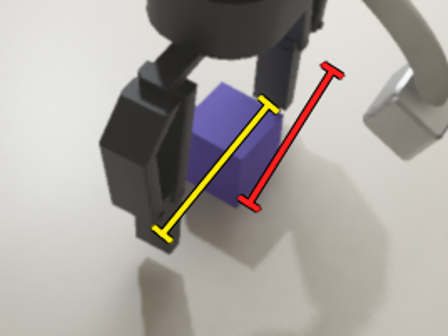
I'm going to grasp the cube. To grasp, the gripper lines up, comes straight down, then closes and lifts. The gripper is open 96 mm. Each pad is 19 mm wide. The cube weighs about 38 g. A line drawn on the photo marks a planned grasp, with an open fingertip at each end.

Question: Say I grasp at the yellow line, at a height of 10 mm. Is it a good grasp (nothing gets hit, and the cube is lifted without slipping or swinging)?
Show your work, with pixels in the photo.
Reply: Open fingertips: [162, 233] and [268, 104]
Way in: clear.
The fingers overlap it by 25 mm from their tips.
Width at the pads: 34 mm
Once gripped, the pads press on it head-on.
Weight: about 38 g
Center of mass: [228, 144], 1 mm horizontally from the middle of where it's gripped
The pads can hold that.
Answer: Yes
